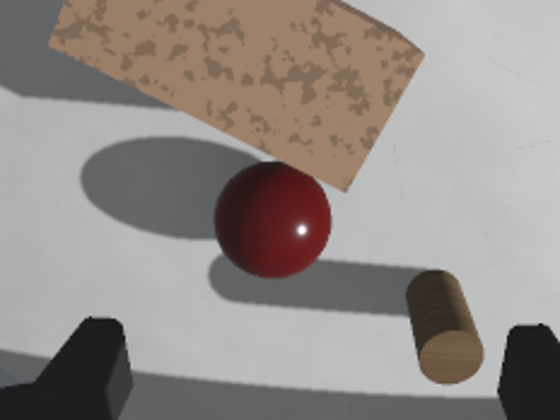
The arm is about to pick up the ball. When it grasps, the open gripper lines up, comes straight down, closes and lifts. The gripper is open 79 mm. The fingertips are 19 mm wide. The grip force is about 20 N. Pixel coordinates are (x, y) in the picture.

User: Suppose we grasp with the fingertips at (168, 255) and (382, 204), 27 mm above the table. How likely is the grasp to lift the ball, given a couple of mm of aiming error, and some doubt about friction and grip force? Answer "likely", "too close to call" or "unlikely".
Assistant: too close to call
